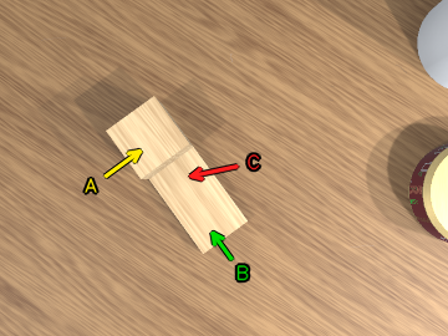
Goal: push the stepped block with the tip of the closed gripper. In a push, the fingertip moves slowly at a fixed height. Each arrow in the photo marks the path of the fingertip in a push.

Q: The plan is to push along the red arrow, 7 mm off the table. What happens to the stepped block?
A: It slides, and turns clockwise by about 20° (seen from above).
